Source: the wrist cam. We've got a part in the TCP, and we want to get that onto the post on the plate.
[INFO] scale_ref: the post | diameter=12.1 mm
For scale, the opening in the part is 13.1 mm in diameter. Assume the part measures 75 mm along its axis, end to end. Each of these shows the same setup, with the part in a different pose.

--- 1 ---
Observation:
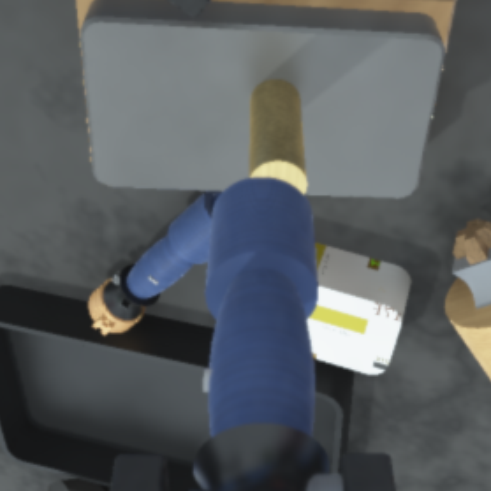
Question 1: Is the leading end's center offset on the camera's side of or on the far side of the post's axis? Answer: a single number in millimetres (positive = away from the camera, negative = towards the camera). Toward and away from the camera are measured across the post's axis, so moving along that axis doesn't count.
-11.6
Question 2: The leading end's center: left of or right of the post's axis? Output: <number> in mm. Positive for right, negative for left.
-3.0
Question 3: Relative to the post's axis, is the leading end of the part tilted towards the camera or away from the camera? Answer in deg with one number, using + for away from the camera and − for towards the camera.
+2

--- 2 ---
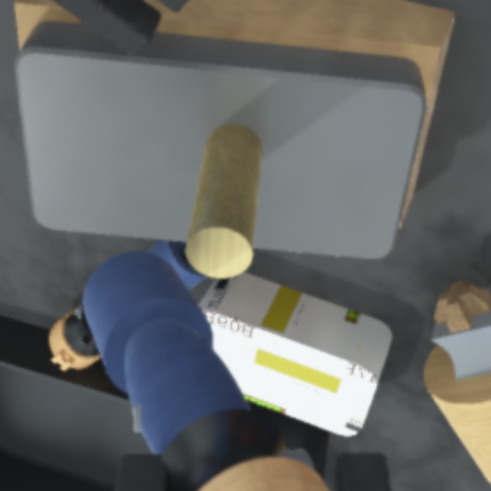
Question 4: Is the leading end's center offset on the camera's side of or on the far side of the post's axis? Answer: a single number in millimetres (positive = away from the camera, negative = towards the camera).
+8.1
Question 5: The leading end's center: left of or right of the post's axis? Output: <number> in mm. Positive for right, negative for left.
-13.7
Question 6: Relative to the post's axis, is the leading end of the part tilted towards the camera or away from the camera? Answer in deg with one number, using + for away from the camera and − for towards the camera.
+23

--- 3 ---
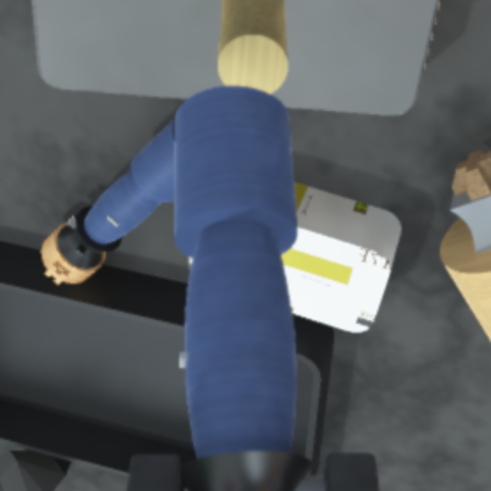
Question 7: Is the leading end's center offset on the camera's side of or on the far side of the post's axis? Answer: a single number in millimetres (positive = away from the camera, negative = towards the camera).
-0.3
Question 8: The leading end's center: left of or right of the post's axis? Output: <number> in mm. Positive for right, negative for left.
-3.1
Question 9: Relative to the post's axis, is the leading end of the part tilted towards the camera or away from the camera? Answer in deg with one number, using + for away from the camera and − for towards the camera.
-22

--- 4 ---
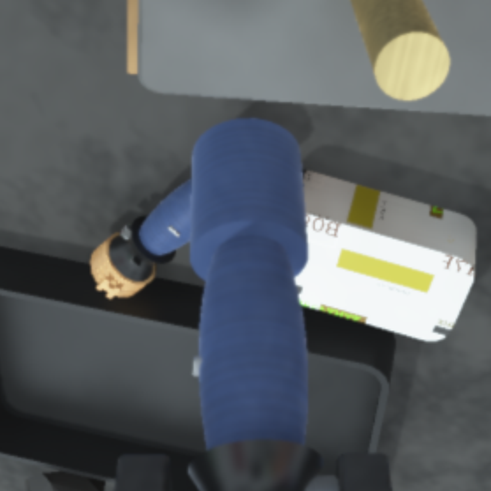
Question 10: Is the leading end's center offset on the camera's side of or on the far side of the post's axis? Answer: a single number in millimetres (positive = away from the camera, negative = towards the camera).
+6.8
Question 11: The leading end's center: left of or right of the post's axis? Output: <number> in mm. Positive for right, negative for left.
-29.5
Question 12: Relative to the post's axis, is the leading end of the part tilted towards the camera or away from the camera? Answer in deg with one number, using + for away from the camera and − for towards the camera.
-12

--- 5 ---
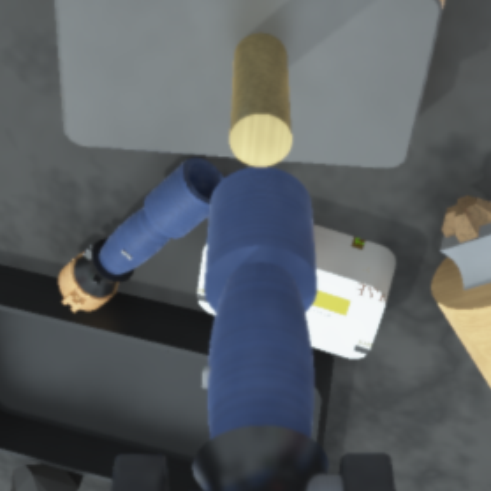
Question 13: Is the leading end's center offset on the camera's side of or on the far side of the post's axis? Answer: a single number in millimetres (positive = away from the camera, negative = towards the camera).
0.0
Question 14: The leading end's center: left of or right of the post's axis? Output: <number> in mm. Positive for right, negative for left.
0.0
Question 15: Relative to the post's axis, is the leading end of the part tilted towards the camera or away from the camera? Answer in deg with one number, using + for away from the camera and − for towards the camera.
0

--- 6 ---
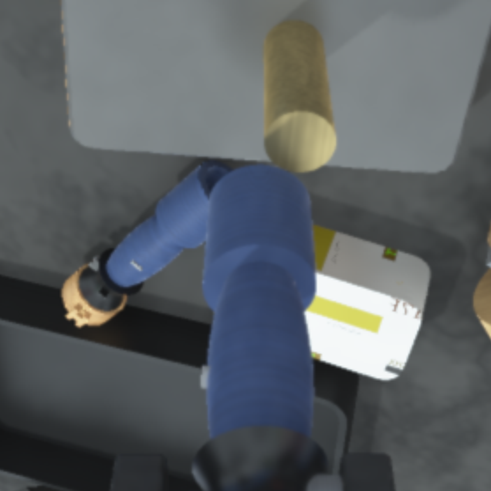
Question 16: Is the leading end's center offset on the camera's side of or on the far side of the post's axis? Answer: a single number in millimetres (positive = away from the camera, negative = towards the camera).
+11.6
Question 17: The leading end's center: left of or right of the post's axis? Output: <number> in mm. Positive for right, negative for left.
-7.3
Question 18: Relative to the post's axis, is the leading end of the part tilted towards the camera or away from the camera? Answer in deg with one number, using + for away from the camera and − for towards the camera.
0

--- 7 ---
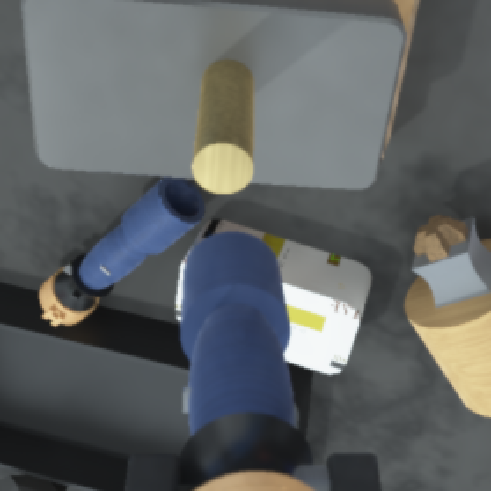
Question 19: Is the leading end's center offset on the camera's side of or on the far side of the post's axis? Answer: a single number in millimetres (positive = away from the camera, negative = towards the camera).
+8.0
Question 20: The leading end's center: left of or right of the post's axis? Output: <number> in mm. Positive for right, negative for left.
+2.7
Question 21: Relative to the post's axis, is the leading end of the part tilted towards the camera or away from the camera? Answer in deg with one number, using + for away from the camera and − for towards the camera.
+15

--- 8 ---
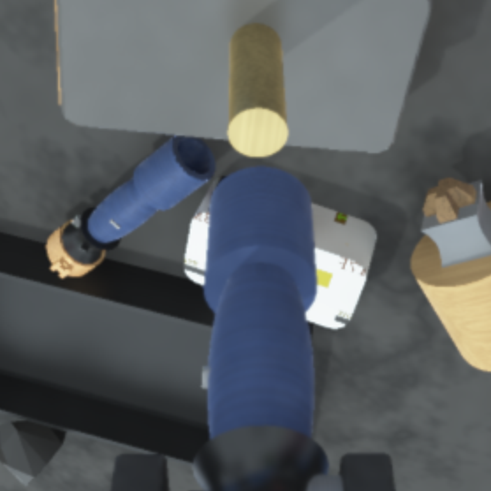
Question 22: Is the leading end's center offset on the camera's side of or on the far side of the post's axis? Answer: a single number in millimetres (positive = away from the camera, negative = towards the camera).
-4.8
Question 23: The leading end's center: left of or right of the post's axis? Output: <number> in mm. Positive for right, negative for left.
+0.2
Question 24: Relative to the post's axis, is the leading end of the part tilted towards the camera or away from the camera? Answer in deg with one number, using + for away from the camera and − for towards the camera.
+3
